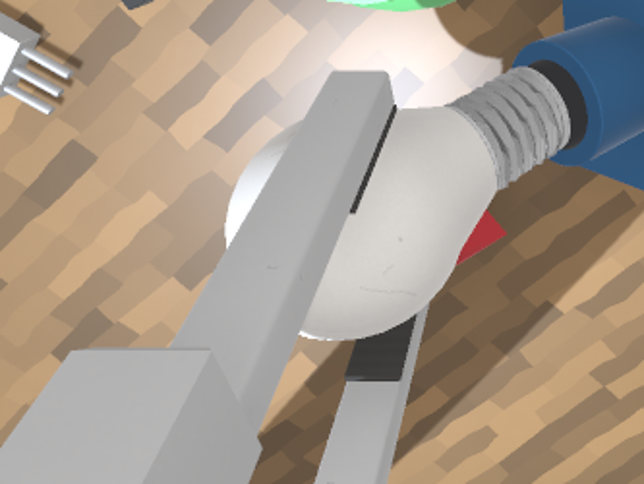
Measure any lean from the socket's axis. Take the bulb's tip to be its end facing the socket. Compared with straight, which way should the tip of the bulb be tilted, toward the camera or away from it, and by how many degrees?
Away from the camera, 5.2°

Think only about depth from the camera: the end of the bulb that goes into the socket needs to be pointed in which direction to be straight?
Away from the camera

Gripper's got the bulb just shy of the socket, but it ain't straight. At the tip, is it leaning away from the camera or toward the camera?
Toward

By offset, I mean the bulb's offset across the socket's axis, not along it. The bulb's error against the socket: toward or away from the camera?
Toward

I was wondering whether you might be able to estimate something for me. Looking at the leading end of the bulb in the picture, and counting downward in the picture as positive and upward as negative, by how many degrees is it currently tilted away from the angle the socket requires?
-6.5°

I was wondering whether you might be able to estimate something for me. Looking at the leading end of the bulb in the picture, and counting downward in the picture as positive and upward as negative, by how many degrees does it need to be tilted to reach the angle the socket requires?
+6.5°

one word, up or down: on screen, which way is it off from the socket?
up

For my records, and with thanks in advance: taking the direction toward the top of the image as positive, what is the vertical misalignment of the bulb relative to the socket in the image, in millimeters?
+0.8 mm
